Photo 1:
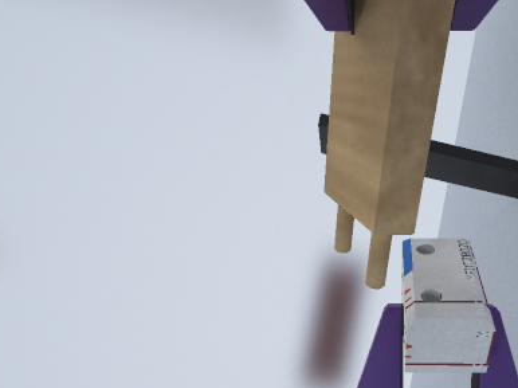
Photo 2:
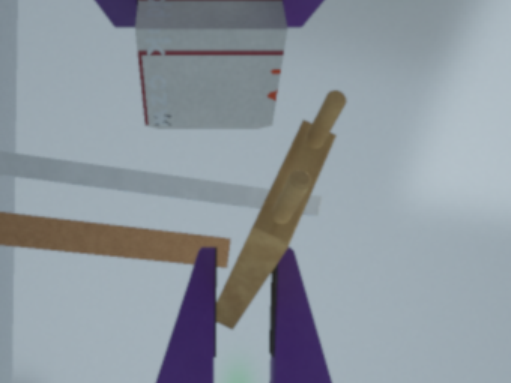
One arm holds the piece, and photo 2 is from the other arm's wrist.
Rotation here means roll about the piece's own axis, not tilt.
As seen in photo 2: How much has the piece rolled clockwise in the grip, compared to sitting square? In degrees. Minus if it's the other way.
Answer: 24
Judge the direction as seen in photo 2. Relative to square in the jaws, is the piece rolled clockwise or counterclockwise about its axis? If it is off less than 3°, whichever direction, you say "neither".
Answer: clockwise
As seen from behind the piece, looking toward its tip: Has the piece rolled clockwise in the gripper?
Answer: no
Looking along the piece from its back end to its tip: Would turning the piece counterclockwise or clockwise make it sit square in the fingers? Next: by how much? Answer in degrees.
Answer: clockwise, 24°
